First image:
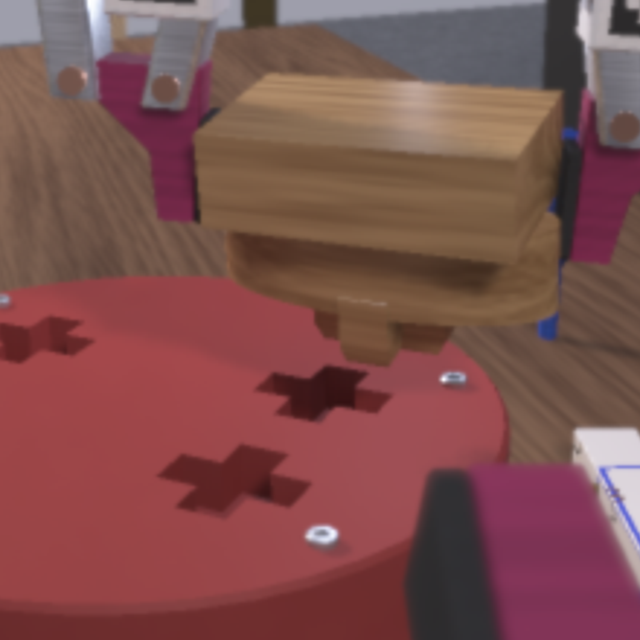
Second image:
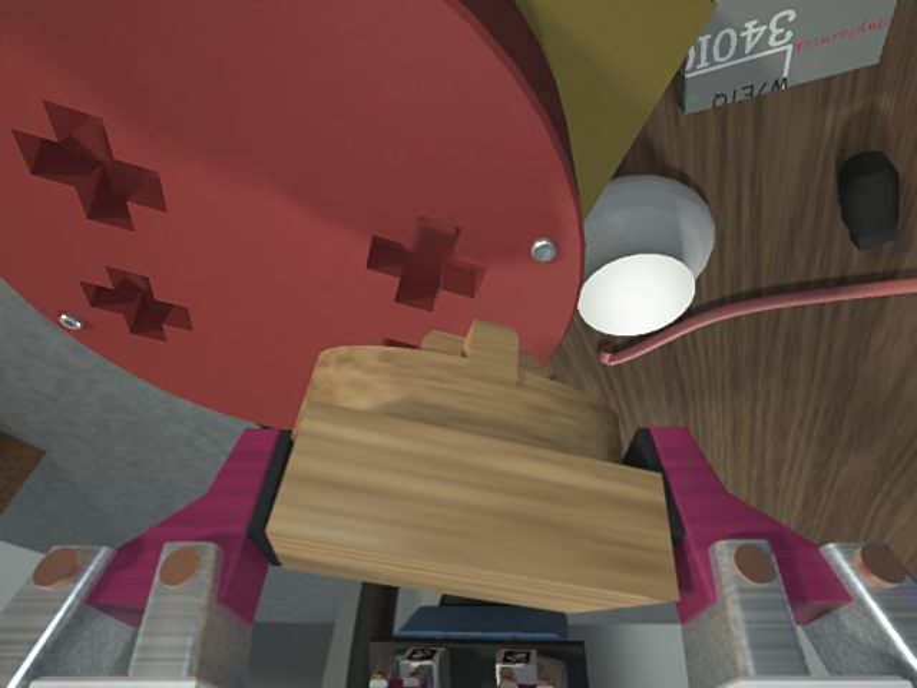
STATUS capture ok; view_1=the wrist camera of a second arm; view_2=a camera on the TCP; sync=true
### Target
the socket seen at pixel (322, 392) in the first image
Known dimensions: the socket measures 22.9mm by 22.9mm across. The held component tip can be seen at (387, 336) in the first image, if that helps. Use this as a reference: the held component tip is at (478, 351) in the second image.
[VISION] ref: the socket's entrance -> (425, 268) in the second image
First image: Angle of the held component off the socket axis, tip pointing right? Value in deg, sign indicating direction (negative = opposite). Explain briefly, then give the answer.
Tip at (387, 336)
30 mm back along its center line: (381, 167)
If it were straight, that would be at (388, 161)
The difference has a component of 7.9 px left
At about 6.43 px/mm, that's 7.9 / 6.43 = 1.2 mm
Its tail end leans asin(1.2 / 30) = 2° that way, so its tip points right
Answer: 2
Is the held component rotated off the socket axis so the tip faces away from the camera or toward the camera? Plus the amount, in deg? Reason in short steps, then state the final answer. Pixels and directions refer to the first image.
Tip at (387, 336)
30 mm back along its center line: (381, 167)
If it were straight, that would be at (388, 161)
The difference has a component of 5.4 px toward the camera
At about 1.72 px/mm, that's 5.4 / 1.72 = 3.1 mm
Its tail end leans asin(3.1 / 30) = 6° that way, so its tip points away from the camera
Answer: away, 6°
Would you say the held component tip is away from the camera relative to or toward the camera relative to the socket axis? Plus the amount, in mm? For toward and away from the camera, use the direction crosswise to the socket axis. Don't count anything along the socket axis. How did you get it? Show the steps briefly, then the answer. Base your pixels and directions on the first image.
The first image: tip at (387, 336), socket at (322, 392)
The second image: tip at (478, 351), socket at (425, 268)
Let g be the gap along the axis, d the offset away from the first image's camera, and s the offset to the right in the first image
s ≈ 10.7 mm
In the first image it looks 9.2 mm out along the axis: 0.91 g + 0.42 d - 0.01 s = 9.2
In the second image it looks 13.2 mm out along the axis: 0.65 g - 0.73 d - 0.21 s = 13.2
Solving: g = 14.2 mm, d = -8.5 mm
Answer: toward, 8.5 mm
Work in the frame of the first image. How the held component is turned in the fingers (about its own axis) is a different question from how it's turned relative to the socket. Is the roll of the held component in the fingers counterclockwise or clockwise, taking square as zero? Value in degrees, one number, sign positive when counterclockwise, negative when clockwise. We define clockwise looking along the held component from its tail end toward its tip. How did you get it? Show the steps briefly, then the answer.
Across its tip, its midline runs from (331, 328) to (444, 345)
Square in the fingers, that would run from (328, 335) to (446, 337)
So it's rolled about 15° clockwise
Answer: -15
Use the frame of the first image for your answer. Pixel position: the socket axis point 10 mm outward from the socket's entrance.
(322, 339)
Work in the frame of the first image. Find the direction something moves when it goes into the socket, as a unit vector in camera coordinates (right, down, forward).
[0.04, 0.96, 0.29]
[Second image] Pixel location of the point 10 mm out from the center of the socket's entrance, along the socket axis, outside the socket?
(419, 303)
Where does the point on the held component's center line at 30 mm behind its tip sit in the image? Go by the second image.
(461, 515)
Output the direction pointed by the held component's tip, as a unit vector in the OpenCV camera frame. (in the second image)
[0.11, -0.82, 0.57]
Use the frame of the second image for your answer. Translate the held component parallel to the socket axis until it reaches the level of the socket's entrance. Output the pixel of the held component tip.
(481, 300)
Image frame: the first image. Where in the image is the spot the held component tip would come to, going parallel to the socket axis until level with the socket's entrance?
(386, 415)
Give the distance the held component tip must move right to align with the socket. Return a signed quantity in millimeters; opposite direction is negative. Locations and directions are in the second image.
-12.1
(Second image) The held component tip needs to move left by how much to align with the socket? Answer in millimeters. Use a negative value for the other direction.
12.1
